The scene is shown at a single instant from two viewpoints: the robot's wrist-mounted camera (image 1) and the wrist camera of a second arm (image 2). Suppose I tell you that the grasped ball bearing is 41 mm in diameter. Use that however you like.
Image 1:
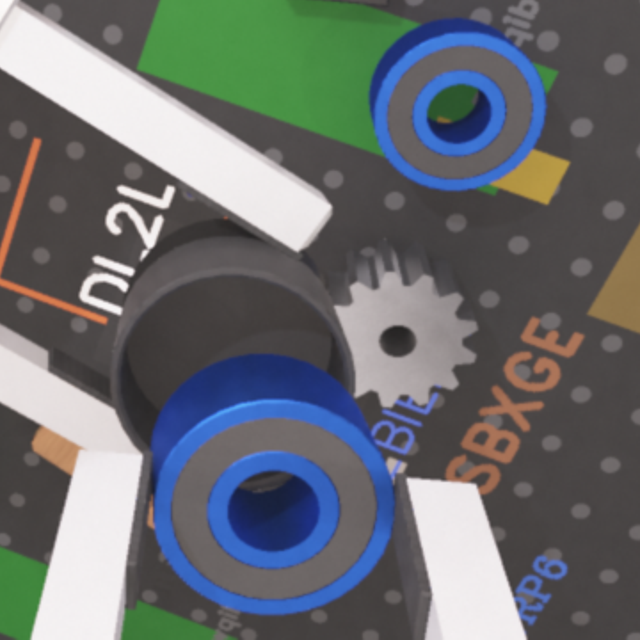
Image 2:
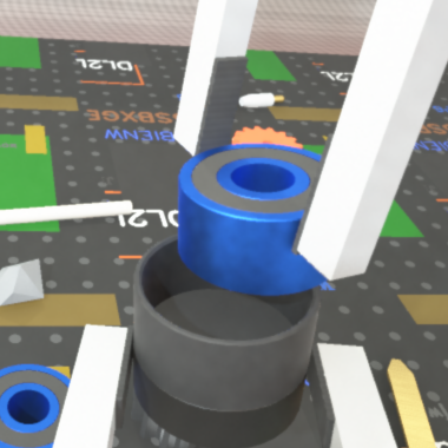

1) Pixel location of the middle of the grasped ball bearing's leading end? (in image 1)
(259, 454)

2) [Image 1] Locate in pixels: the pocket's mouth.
(231, 384)

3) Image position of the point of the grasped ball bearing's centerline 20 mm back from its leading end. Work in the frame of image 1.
(273, 510)

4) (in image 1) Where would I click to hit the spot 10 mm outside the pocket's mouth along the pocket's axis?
(232, 407)

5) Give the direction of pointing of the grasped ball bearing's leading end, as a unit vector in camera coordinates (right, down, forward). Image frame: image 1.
[0.06, -0.27, 0.96]

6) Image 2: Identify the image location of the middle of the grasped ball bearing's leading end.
(257, 247)

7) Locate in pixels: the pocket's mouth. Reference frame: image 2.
(225, 279)

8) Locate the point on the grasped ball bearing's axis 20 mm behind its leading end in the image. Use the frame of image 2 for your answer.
(262, 178)

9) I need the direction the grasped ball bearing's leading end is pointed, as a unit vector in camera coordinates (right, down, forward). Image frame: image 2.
[0.05, 0.87, 0.49]

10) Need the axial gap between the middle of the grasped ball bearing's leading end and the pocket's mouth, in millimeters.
1.7 mm

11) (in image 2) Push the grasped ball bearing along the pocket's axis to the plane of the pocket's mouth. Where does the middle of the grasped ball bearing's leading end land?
(256, 252)

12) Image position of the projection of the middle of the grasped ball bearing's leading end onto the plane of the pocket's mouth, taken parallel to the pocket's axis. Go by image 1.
(258, 450)

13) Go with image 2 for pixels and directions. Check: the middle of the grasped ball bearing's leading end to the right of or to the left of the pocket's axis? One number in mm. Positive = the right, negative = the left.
6.9

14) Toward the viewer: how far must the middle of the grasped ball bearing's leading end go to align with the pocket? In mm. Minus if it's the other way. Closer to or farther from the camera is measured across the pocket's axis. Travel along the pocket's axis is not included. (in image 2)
12.8

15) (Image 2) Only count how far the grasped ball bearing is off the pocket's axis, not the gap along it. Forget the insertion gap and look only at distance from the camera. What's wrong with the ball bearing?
Too far from the camera.

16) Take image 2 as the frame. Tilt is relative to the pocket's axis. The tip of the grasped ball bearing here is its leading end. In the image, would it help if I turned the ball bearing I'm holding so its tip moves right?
No

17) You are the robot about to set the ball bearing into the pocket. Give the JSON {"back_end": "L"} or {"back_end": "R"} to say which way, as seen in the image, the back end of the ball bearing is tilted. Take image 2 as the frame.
{"back_end": "L"}

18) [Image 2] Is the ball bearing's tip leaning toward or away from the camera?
It's leaning toward the camera.

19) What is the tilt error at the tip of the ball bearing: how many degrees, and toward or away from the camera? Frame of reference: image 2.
3° toward the camera

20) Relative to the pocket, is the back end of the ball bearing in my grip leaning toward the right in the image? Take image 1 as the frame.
Yes
